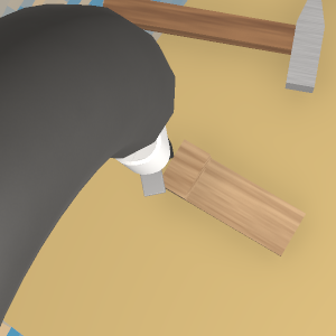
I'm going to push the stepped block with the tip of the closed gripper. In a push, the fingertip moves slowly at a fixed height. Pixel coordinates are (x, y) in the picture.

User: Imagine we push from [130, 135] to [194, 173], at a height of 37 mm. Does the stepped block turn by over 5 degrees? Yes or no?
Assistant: No
